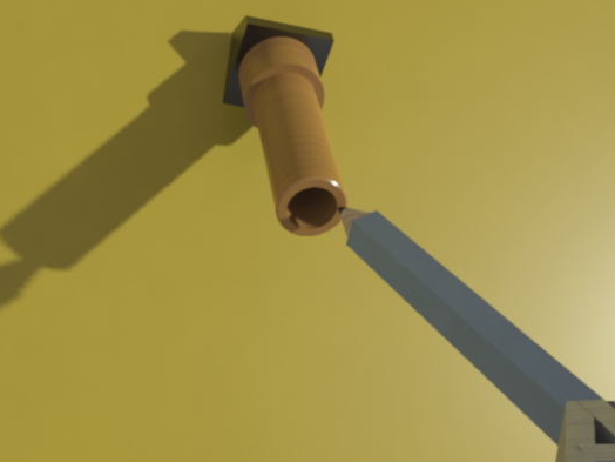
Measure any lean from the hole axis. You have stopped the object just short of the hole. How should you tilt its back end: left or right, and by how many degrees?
Left, 15°
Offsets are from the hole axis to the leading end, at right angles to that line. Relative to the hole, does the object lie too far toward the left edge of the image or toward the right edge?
It lies too far toward the right edge.
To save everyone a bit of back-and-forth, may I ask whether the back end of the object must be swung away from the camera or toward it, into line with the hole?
Away
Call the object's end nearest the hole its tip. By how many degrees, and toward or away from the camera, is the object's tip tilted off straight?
10 degrees, away from the camera.
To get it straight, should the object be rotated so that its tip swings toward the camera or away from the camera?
Toward the camera
